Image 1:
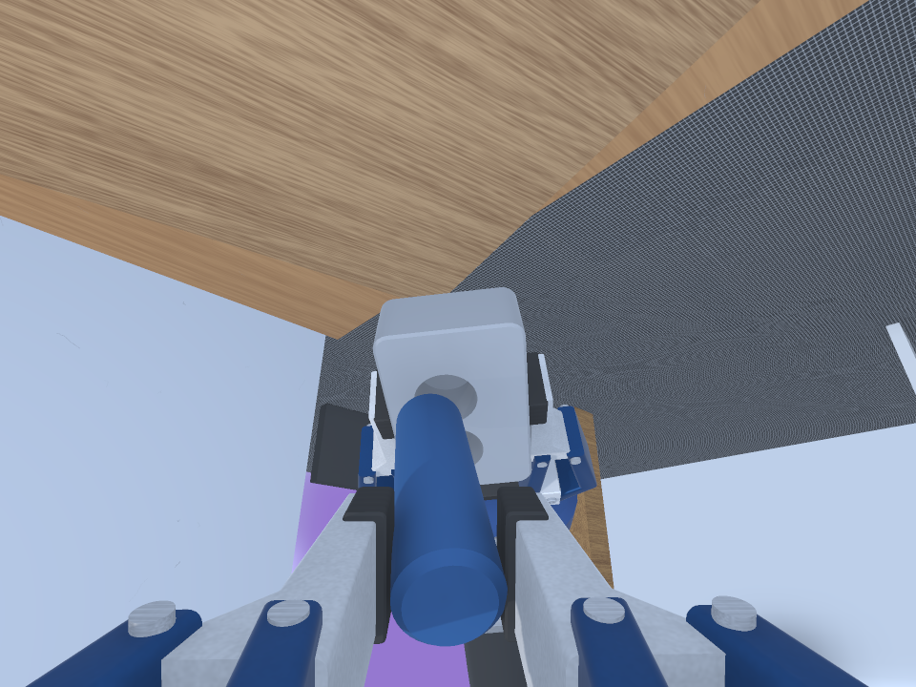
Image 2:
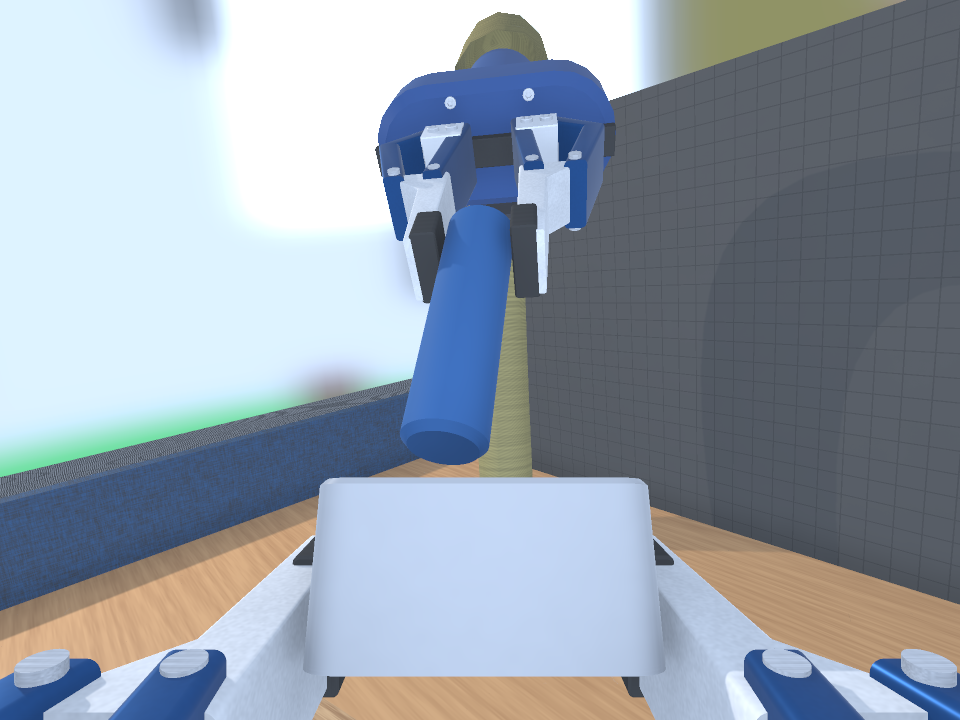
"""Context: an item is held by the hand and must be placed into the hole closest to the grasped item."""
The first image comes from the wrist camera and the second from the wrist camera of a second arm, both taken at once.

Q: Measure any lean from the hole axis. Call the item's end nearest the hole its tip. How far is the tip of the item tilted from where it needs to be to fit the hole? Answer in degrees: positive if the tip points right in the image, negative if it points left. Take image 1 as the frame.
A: -4°

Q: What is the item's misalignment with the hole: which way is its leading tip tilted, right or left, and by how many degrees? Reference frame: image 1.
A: Left, 4 degrees

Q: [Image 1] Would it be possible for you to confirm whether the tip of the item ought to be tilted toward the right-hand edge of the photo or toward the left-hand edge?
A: It ought to be tilted toward the right-hand edge.

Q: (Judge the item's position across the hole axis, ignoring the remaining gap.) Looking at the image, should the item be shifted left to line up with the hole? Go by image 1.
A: No

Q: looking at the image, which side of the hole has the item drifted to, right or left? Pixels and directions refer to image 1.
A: left

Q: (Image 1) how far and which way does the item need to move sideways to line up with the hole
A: 5.5 mm right

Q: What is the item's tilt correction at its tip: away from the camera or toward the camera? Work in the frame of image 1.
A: The tip needs 18° toward the camera.
